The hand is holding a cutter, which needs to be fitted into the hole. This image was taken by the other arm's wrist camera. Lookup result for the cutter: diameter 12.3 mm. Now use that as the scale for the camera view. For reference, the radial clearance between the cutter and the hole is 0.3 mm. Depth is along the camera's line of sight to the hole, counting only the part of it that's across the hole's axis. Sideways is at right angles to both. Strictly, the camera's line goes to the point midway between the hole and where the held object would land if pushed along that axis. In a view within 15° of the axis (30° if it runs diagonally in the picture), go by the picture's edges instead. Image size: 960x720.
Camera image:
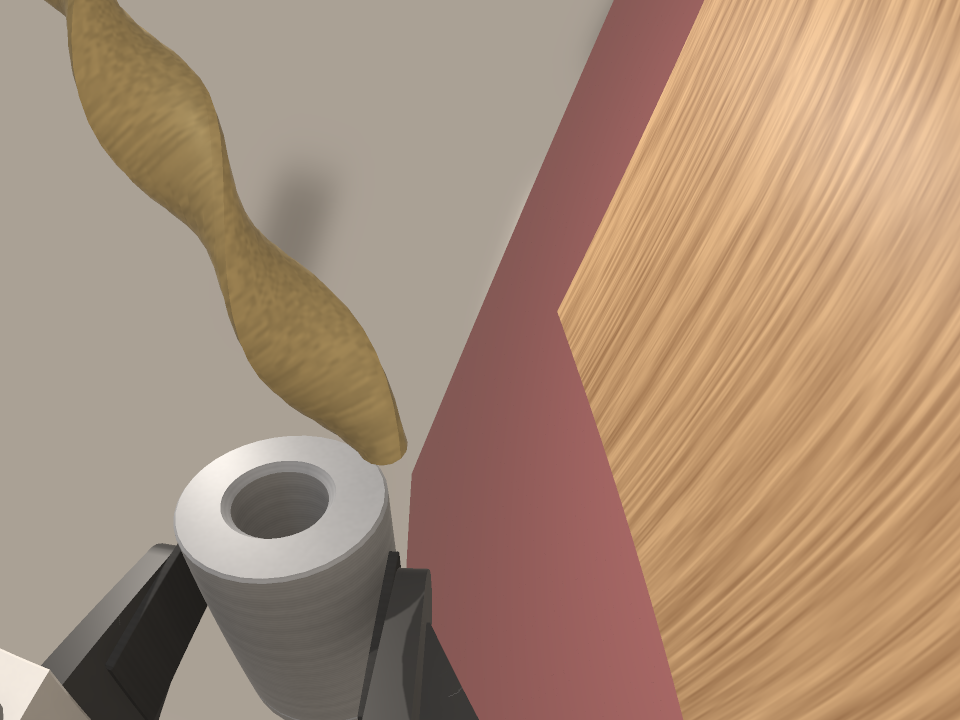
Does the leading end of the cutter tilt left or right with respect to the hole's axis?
Right
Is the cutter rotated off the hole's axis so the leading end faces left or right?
Right
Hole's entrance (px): [277, 496]
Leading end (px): [380, 443]
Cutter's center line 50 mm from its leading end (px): [128, 74]
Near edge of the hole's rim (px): [280, 531]
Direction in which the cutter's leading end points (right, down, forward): [0.48, 0.77, 0.41]
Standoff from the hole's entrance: 6.5 mm
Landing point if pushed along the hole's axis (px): [385, 486]
